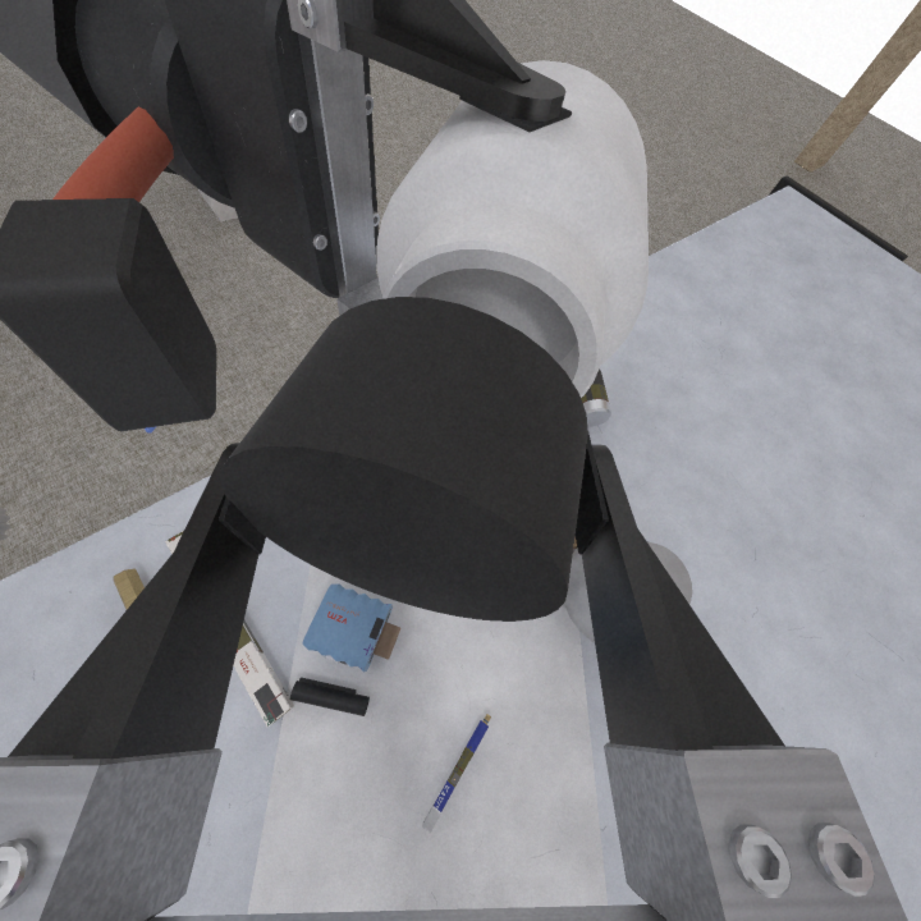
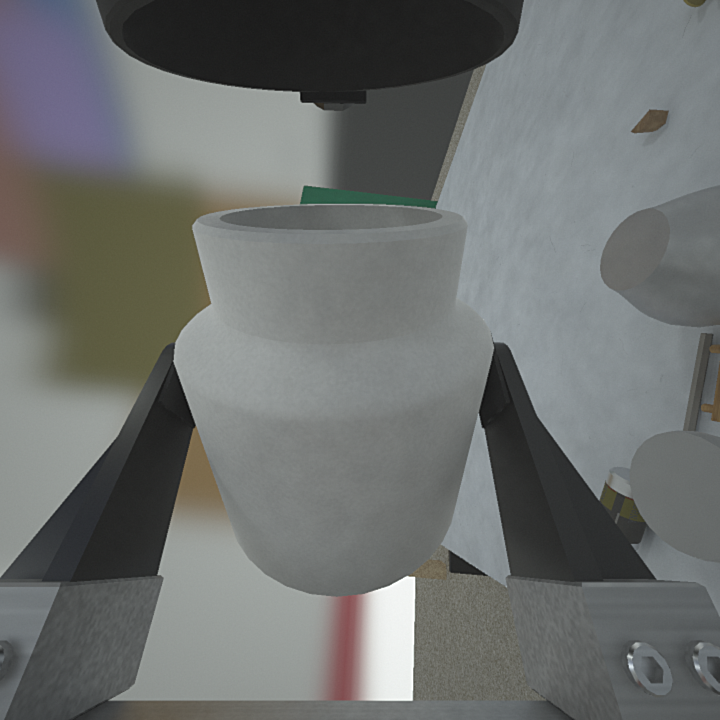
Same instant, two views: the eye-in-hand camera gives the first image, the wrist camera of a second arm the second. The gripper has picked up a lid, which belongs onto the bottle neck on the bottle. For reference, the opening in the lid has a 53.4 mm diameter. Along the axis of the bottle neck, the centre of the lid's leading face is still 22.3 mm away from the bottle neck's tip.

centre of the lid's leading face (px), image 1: (444, 422)
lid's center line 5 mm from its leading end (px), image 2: (319, 14)
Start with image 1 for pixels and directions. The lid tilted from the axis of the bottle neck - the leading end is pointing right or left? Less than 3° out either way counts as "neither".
neither
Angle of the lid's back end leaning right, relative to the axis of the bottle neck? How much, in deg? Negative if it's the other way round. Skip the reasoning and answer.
-2.1
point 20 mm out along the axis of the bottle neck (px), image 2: (328, 84)
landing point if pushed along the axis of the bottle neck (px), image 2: (329, 215)
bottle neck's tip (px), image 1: (484, 356)
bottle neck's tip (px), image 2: (333, 213)
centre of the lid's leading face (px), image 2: (322, 60)
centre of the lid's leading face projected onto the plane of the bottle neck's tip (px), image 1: (469, 350)
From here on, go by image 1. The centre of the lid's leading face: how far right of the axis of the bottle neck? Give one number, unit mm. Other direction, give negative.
-3.6
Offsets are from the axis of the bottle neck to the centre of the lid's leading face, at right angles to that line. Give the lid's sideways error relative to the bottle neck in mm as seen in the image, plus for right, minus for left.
-3.6 mm
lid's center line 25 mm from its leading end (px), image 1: (401, 530)
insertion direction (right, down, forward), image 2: [0.00, 0.86, 0.51]
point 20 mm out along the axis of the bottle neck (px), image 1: (464, 420)
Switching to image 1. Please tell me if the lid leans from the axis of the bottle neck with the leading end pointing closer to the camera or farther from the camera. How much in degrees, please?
farther, 0.8°
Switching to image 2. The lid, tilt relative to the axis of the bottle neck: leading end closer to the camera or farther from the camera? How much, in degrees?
farther, 1.9°
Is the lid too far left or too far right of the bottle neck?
left
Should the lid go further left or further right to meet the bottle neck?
right
